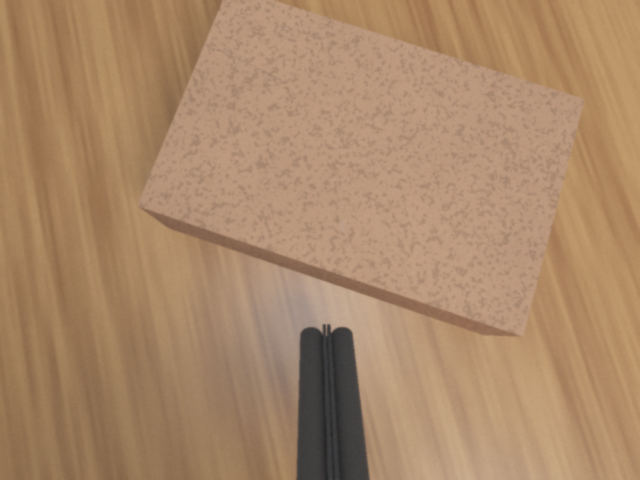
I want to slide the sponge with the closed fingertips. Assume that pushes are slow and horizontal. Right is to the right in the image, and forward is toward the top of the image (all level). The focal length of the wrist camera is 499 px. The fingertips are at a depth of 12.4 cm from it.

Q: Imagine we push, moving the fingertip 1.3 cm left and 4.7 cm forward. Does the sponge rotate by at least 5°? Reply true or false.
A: true
